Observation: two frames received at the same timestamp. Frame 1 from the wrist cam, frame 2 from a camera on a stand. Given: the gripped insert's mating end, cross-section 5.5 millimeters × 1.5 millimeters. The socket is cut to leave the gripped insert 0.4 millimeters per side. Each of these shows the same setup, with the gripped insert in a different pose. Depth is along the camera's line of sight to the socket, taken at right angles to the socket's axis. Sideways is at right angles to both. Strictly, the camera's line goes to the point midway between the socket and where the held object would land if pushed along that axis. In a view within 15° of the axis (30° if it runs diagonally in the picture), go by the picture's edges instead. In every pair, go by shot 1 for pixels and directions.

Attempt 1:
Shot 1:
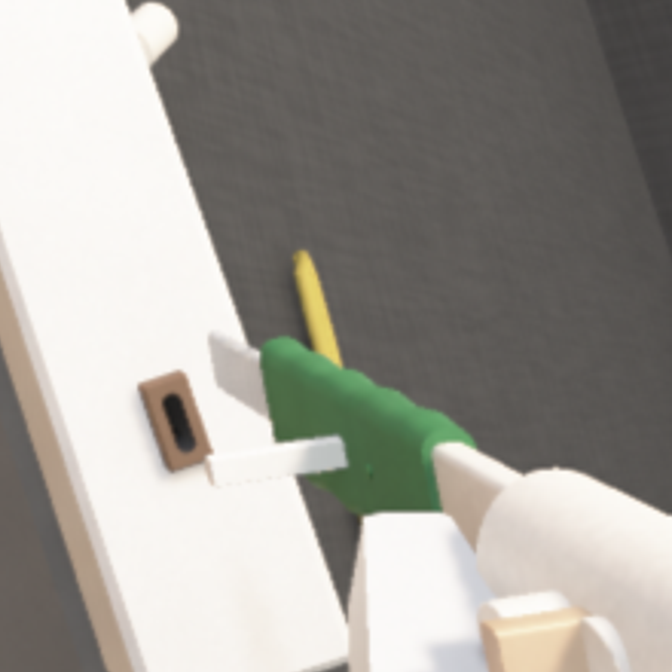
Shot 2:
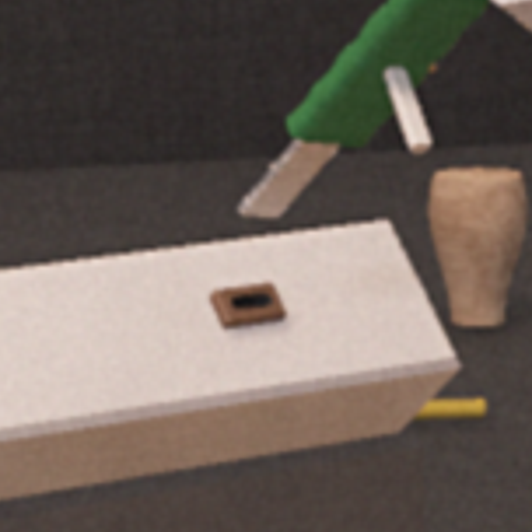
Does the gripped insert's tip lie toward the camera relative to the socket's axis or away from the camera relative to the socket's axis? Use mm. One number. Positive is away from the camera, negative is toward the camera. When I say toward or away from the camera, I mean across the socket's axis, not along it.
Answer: -7
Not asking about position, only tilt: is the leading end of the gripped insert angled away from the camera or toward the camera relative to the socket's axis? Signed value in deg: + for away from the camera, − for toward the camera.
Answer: -2

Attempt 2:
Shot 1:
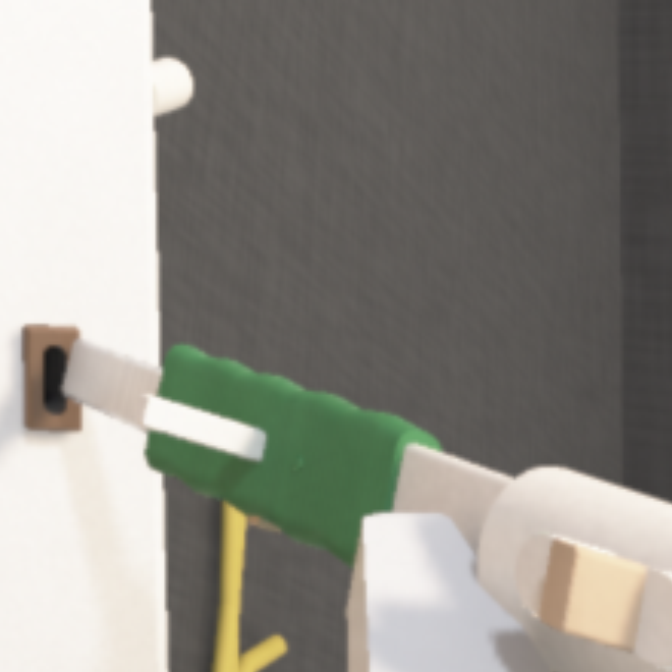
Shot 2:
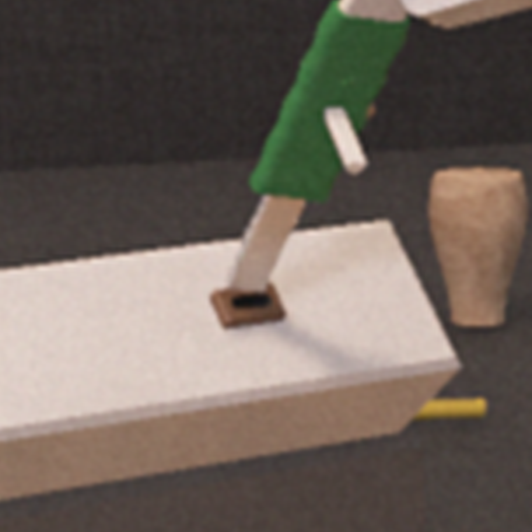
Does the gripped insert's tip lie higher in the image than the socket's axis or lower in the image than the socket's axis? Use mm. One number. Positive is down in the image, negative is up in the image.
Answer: -1
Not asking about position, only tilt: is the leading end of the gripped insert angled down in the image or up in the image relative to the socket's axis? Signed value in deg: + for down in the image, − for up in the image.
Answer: -3
